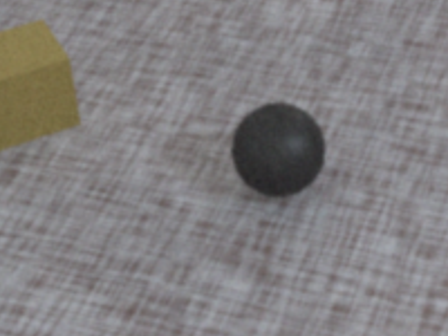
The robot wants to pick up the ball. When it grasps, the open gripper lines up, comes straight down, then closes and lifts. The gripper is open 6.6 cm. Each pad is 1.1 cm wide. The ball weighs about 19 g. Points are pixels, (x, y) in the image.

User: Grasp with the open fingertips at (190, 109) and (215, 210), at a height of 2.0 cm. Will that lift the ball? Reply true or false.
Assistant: false
